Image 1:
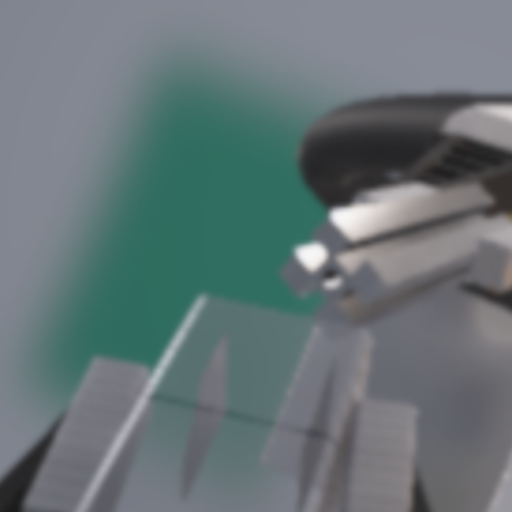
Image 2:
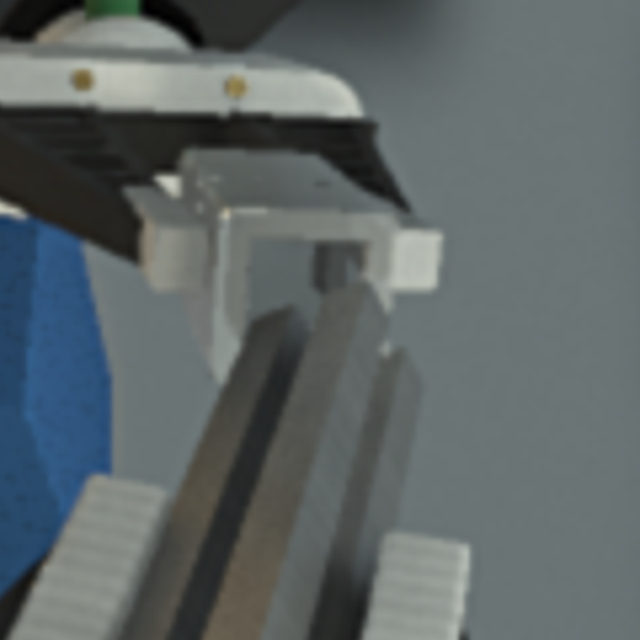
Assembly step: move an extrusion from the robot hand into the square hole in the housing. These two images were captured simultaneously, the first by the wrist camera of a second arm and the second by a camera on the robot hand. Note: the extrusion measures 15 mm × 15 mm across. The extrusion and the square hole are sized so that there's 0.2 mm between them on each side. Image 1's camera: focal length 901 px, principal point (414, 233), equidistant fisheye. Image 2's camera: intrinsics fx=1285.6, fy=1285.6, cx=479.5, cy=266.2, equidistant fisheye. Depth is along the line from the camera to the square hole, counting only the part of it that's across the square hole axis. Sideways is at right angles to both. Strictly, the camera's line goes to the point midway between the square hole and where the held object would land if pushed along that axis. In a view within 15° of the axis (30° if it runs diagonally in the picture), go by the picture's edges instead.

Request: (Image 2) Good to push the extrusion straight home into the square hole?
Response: Not yet. Tilt the extrusion's back end 23 deg to the right and 13 deg toward the top of the picture, pivoting on its tip. Roll it 31 deg clockwise, as seen from its back end. Move the extrusion 1.4 mm to the right and 1.2 mm toward the bottom of the picture. Then slide it straight in.
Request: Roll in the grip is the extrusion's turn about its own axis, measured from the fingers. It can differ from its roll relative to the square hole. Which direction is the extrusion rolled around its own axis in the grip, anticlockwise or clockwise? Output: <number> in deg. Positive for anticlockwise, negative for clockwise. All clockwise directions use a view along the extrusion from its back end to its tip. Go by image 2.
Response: 31
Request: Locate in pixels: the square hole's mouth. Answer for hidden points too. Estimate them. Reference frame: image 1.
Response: (279, 381)
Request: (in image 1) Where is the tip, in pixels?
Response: (331, 278)
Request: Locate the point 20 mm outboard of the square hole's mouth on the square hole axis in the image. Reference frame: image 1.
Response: (312, 303)
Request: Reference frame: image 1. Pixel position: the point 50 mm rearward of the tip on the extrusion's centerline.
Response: (454, 237)
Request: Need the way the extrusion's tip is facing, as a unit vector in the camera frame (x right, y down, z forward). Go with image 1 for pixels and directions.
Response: [-0.44, 0.13, -0.89]
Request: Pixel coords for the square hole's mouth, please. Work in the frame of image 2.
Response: (304, 299)
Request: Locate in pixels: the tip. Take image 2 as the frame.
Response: (339, 352)
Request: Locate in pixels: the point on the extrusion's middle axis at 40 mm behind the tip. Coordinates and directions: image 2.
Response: (265, 588)
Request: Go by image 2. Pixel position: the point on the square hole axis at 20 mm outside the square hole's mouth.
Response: (338, 344)
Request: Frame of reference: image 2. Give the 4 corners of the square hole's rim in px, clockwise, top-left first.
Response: (252, 241), (365, 245), (354, 354), (244, 353)
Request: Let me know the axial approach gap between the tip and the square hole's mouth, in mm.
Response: 26.3 mm
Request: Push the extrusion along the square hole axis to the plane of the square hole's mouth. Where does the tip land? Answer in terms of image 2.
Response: (293, 291)
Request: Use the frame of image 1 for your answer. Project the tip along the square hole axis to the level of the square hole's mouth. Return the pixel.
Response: (290, 378)
